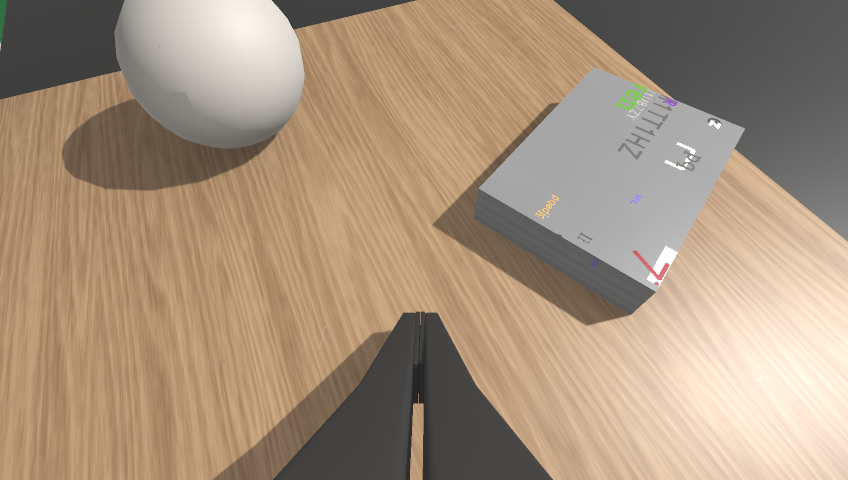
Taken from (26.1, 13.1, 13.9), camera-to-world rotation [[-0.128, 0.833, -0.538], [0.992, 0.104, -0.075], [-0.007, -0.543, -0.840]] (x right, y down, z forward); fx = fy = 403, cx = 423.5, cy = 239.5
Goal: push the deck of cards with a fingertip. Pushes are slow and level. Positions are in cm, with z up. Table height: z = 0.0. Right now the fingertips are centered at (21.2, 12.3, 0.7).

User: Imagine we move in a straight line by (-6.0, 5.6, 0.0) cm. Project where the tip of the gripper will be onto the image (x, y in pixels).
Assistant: (573, 205)

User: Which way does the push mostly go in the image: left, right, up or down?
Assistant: right

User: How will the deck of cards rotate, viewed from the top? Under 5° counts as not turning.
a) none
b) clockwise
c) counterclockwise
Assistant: a

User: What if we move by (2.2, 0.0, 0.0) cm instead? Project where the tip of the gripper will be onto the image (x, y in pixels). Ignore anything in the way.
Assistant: (411, 394)

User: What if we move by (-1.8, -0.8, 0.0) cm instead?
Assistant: (404, 279)

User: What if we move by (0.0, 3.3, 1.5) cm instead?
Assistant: (526, 324)

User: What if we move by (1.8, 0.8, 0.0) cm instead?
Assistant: (437, 384)
